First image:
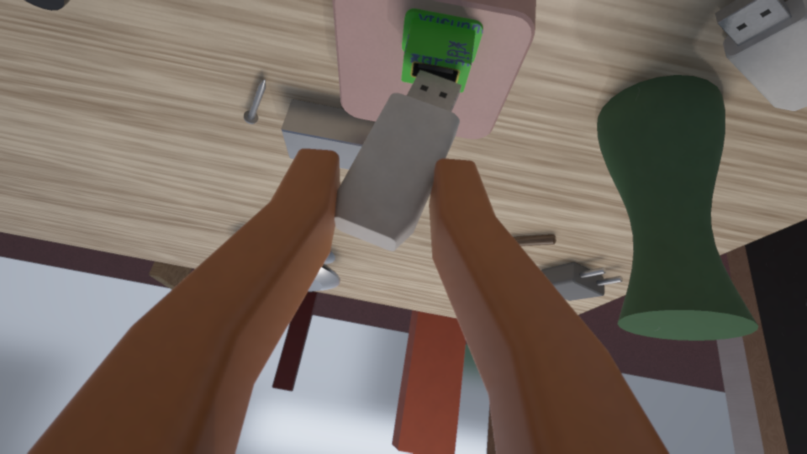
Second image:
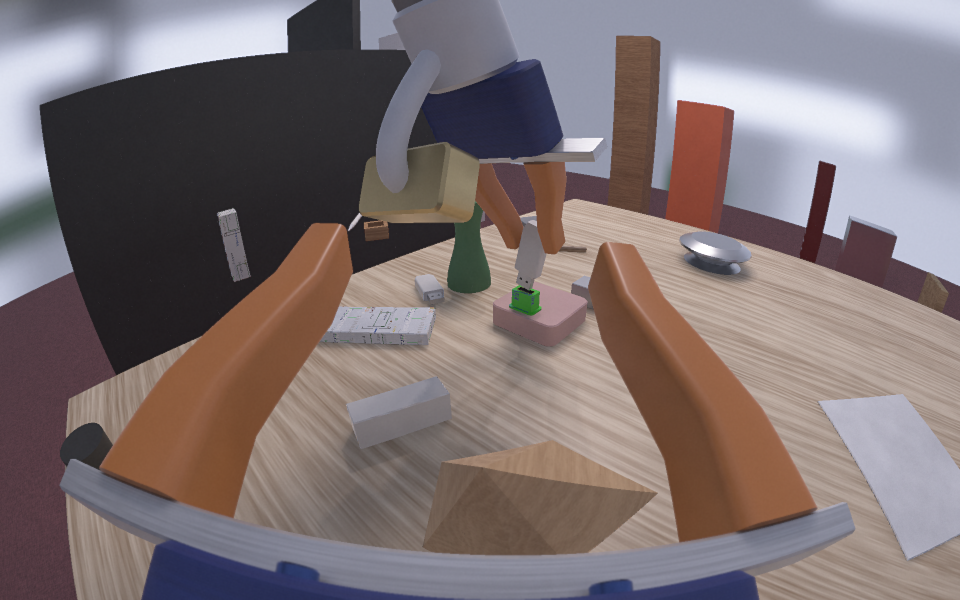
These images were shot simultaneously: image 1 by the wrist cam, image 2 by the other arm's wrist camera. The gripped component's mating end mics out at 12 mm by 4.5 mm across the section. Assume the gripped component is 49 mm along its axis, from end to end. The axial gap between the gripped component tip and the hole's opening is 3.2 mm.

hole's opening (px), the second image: [525, 290]
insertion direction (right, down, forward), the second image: [0.01, 0.88, 0.47]
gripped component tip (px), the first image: [439, 83]

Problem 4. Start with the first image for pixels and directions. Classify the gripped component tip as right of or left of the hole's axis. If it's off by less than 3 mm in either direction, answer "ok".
ok

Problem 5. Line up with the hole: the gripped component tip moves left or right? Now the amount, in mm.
left, 1.7 mm
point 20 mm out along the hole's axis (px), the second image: [526, 264]
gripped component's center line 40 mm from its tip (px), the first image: [381, 201]
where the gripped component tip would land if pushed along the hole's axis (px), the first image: [441, 74]
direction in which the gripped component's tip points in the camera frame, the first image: [0.37, -0.83, 0.42]

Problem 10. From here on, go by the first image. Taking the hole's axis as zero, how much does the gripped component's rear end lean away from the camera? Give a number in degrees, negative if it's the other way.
-1

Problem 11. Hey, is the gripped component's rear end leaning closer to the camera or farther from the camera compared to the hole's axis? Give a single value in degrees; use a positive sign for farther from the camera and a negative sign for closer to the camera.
-1
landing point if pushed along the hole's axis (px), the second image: [523, 289]
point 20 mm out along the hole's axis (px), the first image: [424, 131]
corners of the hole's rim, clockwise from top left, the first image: [413, 62], [459, 70], [455, 84], [411, 75]

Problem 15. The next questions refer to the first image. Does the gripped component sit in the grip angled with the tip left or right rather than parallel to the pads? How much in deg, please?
right, 20°

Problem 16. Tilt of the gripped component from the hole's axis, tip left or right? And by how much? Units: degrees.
right, 13°
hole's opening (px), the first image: [434, 73]
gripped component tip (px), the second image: [524, 285]
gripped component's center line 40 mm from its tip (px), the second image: [536, 237]
